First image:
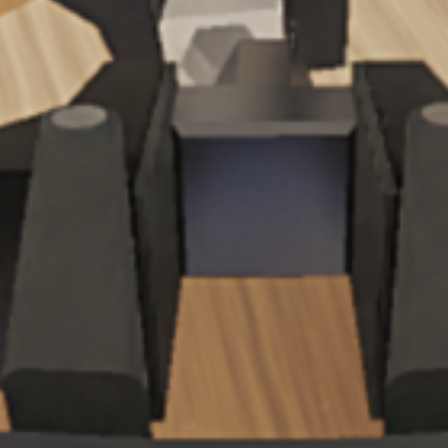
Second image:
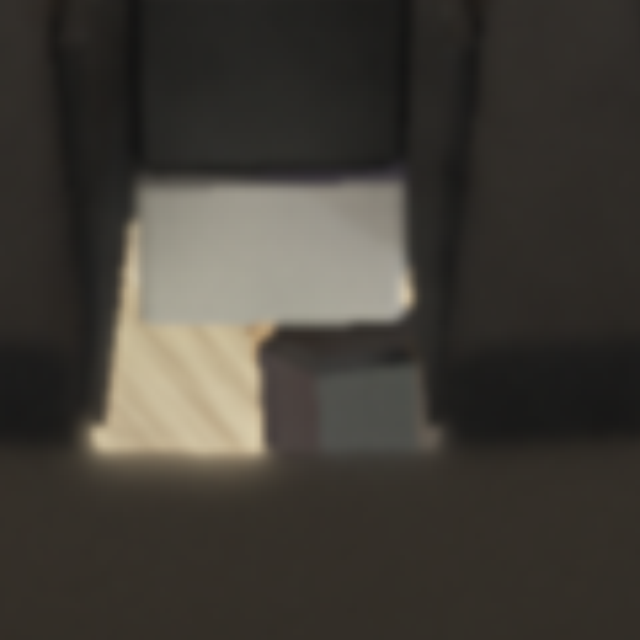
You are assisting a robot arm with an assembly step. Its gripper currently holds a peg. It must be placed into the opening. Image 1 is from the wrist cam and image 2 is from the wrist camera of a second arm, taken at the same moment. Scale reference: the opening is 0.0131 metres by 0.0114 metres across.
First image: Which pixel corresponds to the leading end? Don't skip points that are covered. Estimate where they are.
(264, 75)

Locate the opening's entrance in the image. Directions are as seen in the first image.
(225, 62)

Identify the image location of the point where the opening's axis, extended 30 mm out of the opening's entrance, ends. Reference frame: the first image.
(208, 190)

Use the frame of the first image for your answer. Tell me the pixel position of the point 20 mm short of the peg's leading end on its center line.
(264, 139)

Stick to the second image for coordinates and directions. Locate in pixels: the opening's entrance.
(267, 262)

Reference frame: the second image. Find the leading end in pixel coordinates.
(349, 323)

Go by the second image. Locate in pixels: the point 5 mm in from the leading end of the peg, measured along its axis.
(352, 387)

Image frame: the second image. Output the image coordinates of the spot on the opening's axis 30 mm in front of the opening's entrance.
(268, 591)

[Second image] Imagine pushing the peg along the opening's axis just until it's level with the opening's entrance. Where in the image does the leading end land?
(351, 261)

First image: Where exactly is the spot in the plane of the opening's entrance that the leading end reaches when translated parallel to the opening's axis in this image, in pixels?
(265, 58)

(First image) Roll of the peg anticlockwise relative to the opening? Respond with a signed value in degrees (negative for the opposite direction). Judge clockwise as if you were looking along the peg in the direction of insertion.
-6

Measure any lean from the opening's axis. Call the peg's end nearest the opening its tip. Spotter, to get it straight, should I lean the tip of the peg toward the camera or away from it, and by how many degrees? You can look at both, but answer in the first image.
Toward the camera, 8°
